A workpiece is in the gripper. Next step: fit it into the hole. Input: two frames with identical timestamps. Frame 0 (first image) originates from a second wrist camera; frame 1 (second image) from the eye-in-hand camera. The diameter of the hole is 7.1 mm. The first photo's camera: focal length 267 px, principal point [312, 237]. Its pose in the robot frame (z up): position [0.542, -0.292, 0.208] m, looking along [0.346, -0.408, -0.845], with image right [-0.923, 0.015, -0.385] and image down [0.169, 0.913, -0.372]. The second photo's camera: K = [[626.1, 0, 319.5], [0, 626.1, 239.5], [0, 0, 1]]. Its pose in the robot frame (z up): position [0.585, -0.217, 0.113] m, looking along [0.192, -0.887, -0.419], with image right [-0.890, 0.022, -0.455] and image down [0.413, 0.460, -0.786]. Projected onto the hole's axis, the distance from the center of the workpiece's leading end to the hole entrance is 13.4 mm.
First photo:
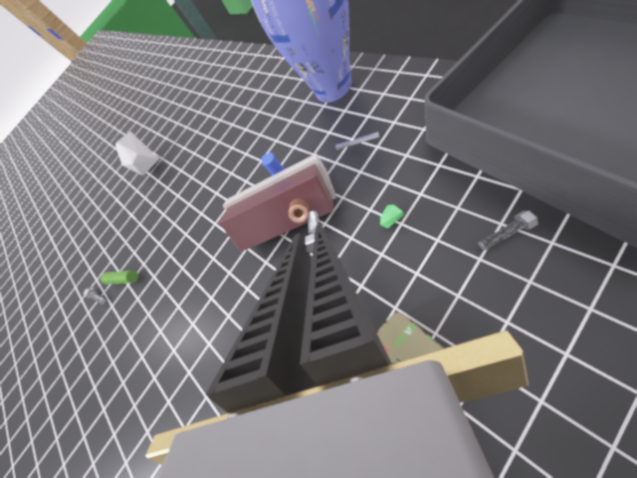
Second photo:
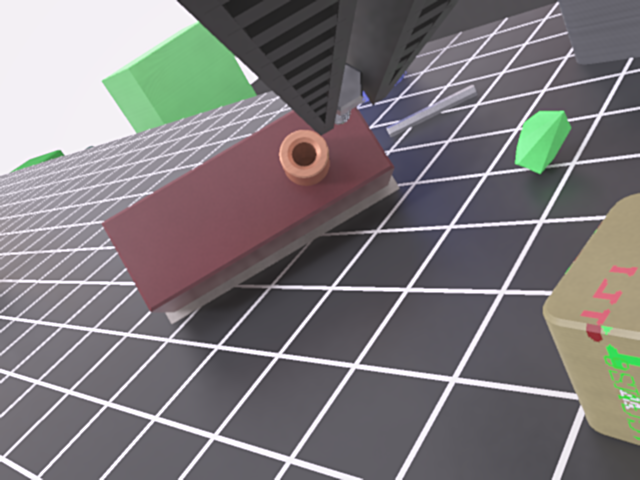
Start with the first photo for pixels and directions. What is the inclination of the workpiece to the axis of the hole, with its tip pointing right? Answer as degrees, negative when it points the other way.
-1
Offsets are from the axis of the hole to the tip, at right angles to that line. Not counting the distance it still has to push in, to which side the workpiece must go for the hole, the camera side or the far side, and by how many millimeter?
To the far side, 7 mm.
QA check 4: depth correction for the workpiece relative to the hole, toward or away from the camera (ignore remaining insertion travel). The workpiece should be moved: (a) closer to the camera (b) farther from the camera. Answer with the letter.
b
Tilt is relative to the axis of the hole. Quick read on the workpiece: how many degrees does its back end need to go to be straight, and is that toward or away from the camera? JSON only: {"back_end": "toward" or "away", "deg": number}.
{"back_end": "toward", "deg": 7}
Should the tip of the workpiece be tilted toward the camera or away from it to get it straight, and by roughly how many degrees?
Away from the camera, 7°
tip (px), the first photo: [313, 214]
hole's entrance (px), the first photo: [298, 214]
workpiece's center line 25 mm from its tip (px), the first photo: [313, 240]
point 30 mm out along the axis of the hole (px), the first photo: [296, 237]
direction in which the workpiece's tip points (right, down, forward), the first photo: [-0.01, -0.63, 0.77]
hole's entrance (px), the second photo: [304, 153]
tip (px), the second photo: [338, 113]
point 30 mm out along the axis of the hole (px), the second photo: [296, 120]
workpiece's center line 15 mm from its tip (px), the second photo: [339, 101]
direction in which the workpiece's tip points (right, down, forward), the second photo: [0.02, -0.02, 1.00]
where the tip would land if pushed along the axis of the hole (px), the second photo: [339, 128]
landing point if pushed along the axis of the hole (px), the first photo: [313, 206]
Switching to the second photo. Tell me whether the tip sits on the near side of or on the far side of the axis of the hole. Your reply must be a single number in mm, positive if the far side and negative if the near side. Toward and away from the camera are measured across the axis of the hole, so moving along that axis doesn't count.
6
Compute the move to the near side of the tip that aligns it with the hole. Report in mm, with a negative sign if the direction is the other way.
6
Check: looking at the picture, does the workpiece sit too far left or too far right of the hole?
Too far right
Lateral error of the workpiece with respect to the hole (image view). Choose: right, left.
Right
